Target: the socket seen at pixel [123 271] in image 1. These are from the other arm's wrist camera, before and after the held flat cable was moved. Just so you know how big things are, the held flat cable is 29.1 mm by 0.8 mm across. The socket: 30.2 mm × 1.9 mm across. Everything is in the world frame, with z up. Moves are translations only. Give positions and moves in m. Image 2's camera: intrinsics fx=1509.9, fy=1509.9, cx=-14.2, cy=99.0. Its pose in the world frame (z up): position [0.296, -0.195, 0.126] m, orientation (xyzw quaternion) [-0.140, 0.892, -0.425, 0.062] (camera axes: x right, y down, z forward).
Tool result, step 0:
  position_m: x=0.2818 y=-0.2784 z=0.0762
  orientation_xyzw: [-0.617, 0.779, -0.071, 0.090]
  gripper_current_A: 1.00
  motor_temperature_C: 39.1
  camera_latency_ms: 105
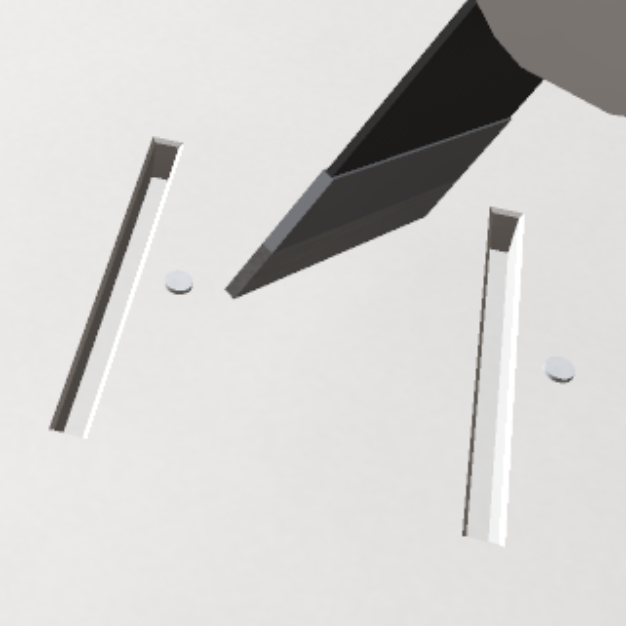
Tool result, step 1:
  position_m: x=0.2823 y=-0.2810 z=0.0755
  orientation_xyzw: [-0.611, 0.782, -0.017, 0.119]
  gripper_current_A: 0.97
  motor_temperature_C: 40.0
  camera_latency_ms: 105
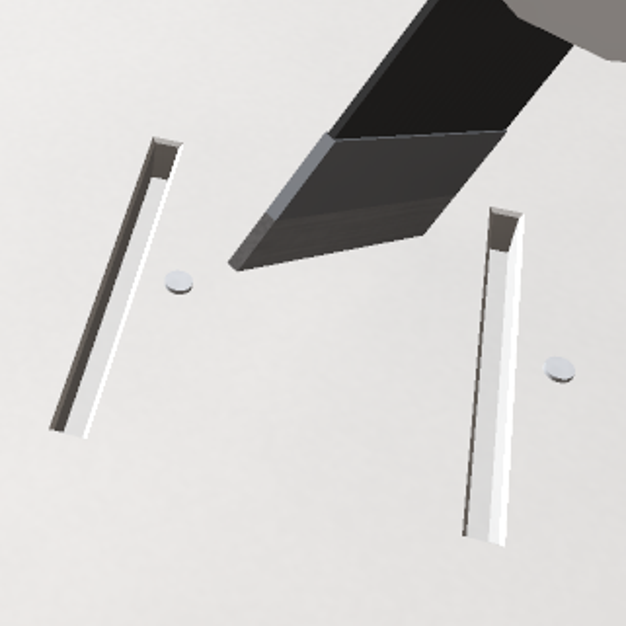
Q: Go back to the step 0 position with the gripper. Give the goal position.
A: x=0.2818 y=-0.2784 z=0.0762
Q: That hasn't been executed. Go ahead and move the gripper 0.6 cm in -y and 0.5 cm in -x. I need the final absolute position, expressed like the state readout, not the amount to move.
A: x=0.2773 y=-0.2870 z=0.0755
